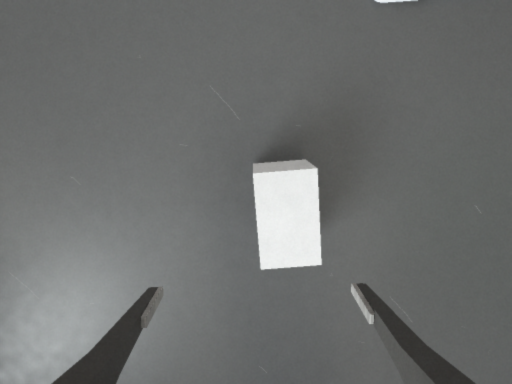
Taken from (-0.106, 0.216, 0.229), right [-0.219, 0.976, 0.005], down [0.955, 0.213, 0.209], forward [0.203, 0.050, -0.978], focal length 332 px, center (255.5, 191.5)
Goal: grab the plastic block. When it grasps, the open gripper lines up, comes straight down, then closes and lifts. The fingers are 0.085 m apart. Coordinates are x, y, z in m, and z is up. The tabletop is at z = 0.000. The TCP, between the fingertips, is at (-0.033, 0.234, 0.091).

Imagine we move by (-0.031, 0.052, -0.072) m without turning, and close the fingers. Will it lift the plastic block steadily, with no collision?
No.
